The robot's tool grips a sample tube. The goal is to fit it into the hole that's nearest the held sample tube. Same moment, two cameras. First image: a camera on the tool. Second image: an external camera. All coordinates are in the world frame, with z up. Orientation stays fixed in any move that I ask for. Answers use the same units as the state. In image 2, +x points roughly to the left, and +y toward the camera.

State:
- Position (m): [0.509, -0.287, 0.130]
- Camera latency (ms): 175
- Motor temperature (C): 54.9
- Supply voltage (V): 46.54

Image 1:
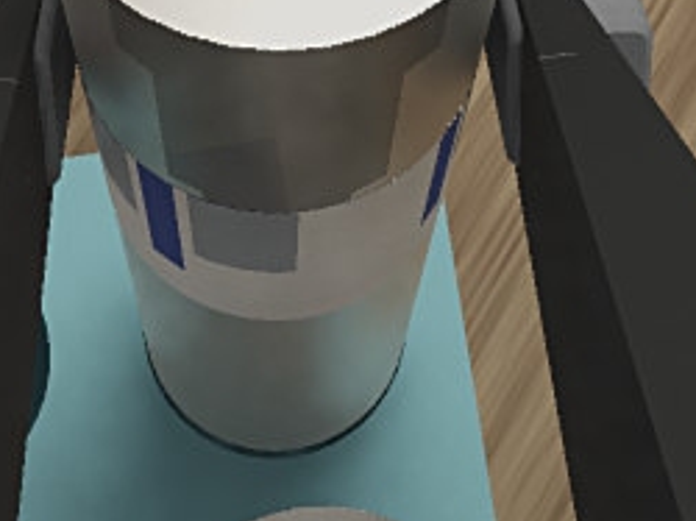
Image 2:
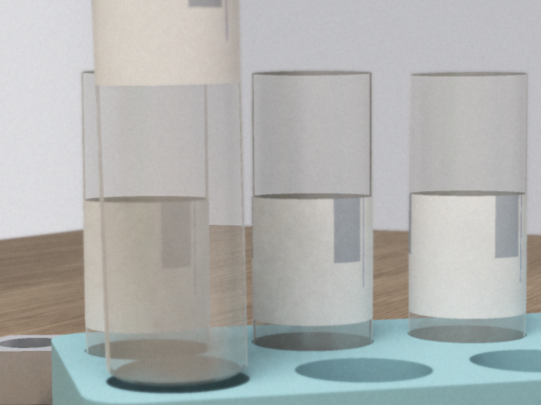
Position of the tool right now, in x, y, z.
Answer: [0.509, -0.287, 0.130]

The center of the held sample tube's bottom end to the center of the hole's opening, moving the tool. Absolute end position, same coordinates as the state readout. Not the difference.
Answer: [0.509, -0.287, 0.128]

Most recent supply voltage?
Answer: 46.54 V
